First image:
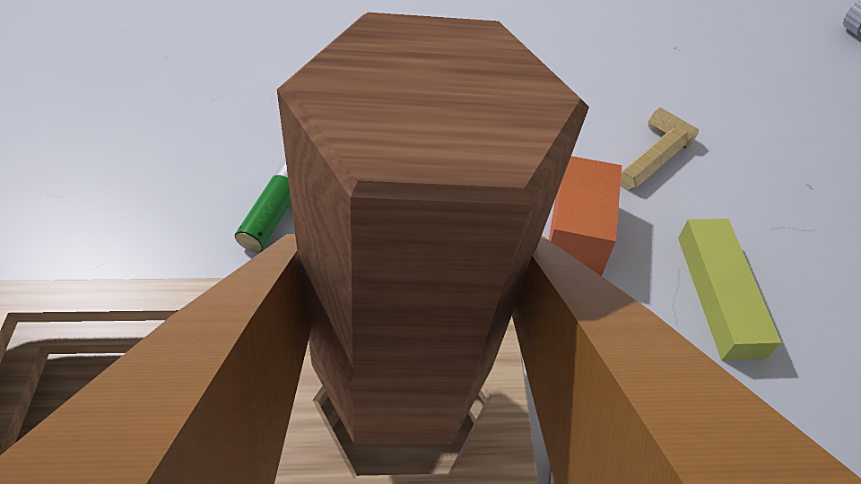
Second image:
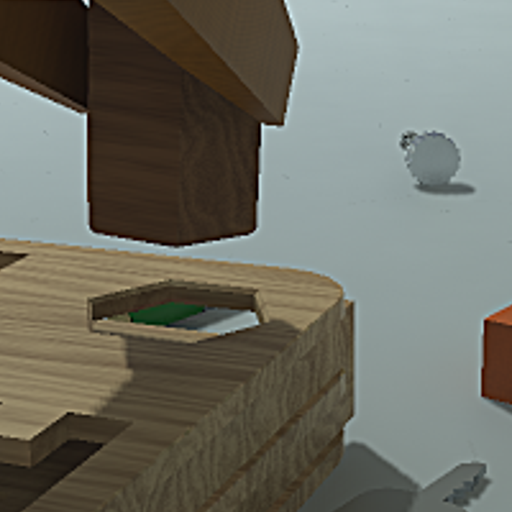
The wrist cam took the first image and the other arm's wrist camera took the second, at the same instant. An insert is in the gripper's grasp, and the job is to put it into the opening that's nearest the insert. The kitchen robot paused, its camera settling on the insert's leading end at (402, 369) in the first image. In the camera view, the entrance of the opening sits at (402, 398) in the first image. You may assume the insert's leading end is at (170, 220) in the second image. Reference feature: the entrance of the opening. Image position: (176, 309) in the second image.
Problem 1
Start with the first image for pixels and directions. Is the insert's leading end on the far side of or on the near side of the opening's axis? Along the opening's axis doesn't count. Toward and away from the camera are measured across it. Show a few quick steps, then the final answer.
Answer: The first image: bottom at (402, 369), opening at (402, 398)
The second image: bottom at (170, 220), opening at (176, 309)
Let g be the gap along the axis, d the offset away from the first image's camera, and s the offset to the right in the first image
s ≈ 0.3 mm
In the first image it looks 5.8 mm out along the axis: 0.4 g + 0.92 d = 5.8
In the second image it looks 17.4 mm out along the axis: 0.95 g + 0.29 d - 0.13 s = 17.4
Solving: g = 18.9 mm, d = -1.9 mm
So: near side
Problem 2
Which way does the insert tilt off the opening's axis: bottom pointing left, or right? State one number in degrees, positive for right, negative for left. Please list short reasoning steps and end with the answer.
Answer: Bottom at (402, 369)
50 mm back along its center line: (422, 213)
If it were straight, that would be at (396, 212)
The difference has a component of 25.7 px right
At about 7.0 px/mm, that's 25.7 / 7.0 = 3.7 mm
Its rear end leans asin(3.7 / 50) = 4° that way, so its bottom points left
So: -4
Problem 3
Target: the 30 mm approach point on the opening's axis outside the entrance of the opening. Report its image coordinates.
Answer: (400, 334)
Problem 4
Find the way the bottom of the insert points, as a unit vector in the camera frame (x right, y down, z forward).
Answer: [-0.10, 0.61, 0.79]
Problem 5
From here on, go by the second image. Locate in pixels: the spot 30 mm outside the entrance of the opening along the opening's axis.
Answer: (170, 163)
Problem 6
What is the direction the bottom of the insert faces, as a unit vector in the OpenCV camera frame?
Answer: [-0.05, 0.92, 0.39]
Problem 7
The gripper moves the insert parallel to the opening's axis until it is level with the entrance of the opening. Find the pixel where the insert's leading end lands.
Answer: (174, 312)
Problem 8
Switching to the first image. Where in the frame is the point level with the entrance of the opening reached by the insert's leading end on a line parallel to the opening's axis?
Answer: (404, 406)
